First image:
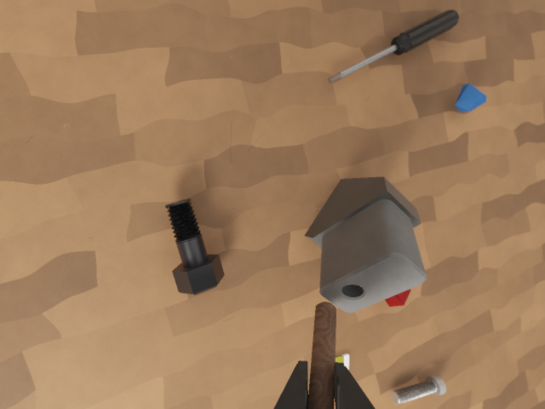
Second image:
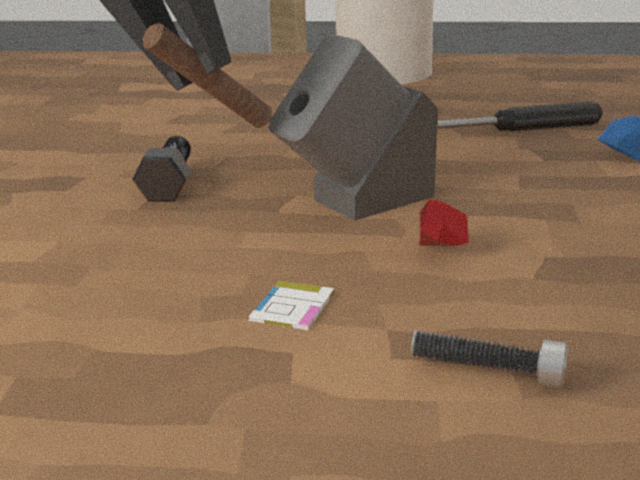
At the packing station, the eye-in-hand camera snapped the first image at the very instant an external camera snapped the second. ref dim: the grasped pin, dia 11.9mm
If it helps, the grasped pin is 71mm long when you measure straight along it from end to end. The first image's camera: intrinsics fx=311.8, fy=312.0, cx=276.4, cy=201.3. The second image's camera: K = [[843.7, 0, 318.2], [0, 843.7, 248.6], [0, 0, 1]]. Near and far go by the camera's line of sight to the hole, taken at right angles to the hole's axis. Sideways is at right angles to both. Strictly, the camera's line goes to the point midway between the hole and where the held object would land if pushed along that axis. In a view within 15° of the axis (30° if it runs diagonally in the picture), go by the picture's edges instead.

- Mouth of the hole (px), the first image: [352, 292]
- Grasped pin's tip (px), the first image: [326, 305]
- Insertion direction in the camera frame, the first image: [0.14, -0.62, 0.77]
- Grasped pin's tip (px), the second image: [264, 118]
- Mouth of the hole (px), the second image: [297, 103]
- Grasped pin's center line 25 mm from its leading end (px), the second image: [227, 91]
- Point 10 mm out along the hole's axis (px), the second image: [284, 91]
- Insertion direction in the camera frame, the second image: [0.60, 0.43, 0.67]
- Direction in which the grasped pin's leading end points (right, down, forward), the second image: [0.62, 0.39, 0.68]
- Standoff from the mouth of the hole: 6 mm
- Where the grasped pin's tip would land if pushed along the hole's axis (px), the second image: [273, 125]
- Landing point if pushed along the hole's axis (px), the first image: [326, 296]
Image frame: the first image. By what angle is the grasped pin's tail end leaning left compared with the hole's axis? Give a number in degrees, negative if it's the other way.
1
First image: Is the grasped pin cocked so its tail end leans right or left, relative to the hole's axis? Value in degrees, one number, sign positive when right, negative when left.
-1
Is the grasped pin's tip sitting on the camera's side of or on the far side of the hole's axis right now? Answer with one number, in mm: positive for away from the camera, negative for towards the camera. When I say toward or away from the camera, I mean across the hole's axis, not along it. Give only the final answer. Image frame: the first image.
5
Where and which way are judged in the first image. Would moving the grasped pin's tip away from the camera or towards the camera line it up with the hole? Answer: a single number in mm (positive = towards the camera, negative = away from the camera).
5
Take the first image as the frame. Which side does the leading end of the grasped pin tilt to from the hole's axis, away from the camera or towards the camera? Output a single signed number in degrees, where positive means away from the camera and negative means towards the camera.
-3
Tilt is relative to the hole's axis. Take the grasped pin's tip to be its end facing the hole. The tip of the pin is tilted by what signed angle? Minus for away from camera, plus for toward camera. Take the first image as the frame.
+3°
